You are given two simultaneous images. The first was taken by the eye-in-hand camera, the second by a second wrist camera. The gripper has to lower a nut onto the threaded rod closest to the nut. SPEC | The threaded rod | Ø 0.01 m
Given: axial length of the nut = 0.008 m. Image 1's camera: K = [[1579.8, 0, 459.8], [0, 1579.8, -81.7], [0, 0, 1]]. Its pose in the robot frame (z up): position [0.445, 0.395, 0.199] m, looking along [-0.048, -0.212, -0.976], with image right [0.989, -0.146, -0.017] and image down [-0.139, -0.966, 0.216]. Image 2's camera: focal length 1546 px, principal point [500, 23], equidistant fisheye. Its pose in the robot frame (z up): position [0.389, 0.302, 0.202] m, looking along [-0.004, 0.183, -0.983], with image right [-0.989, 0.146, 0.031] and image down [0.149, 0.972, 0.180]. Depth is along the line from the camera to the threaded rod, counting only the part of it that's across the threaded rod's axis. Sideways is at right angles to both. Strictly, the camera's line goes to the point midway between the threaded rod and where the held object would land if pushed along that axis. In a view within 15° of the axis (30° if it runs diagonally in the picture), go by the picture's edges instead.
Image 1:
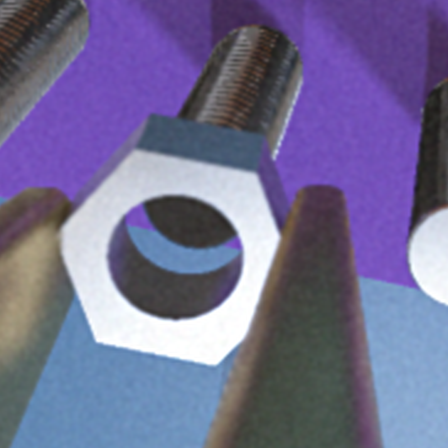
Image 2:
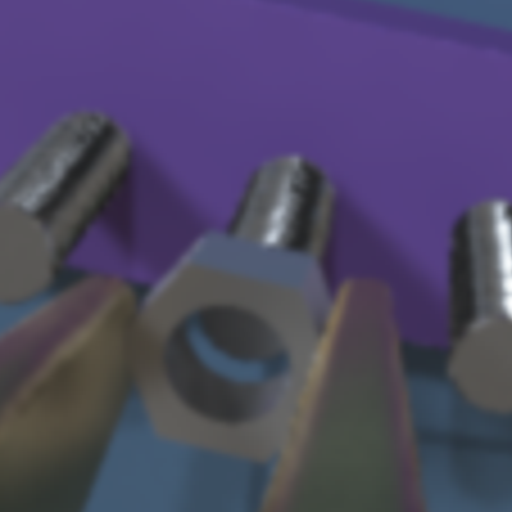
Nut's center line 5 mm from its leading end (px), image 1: [181, 239]
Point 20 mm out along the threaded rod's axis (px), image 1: [146, 307]
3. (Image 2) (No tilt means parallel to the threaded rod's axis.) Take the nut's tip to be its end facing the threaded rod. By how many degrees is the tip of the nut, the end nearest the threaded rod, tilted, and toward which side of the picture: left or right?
3° to the right
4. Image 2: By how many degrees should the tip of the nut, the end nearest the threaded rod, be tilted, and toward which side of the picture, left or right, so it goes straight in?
3° to the left
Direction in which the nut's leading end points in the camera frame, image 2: [0.03, -0.18, 0.98]
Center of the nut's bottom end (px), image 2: [246, 327]
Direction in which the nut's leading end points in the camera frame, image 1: [-0.04, -0.22, 0.98]
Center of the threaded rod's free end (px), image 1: [197, 197]
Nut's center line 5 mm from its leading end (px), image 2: [235, 349]
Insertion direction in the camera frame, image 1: [0.02, -0.22, 0.98]
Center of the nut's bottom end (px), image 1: [189, 214]
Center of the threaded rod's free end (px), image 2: [250, 313]
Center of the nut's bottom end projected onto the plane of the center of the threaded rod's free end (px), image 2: [250, 313]
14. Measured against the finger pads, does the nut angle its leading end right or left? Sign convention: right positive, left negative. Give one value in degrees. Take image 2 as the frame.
2
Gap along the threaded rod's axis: 0.0033 m
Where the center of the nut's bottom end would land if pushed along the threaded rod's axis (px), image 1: [197, 198]
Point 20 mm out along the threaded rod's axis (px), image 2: [218, 407]
